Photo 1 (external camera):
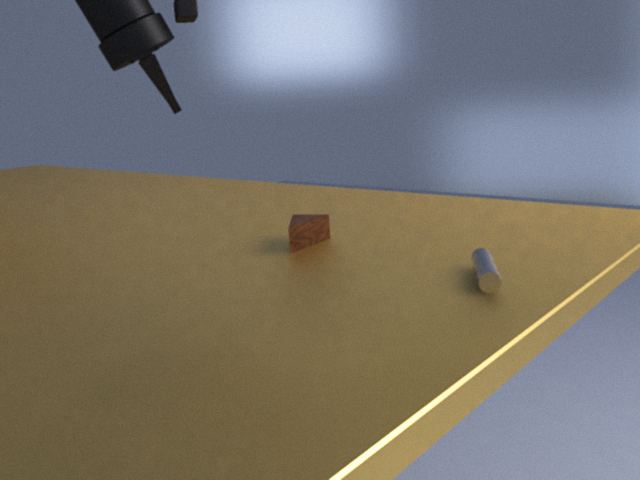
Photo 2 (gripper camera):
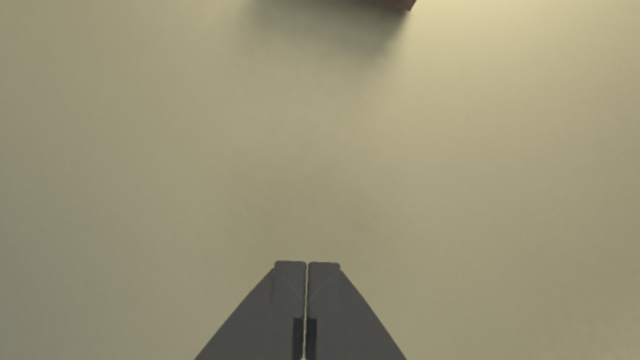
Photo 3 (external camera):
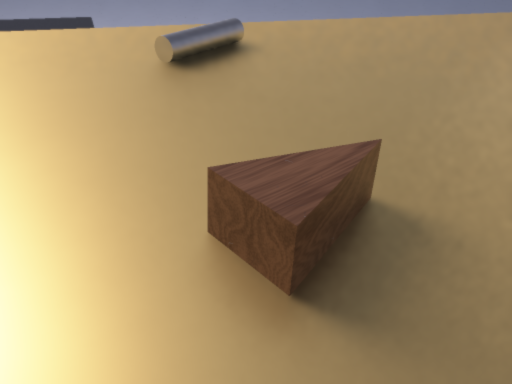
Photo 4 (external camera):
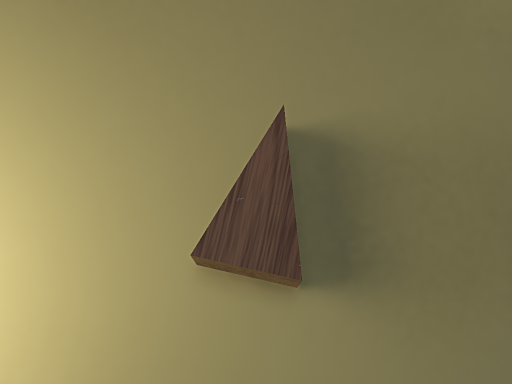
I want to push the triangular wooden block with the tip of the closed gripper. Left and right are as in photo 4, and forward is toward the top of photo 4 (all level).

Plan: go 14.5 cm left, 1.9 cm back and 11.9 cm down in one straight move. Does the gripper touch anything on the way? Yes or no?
No
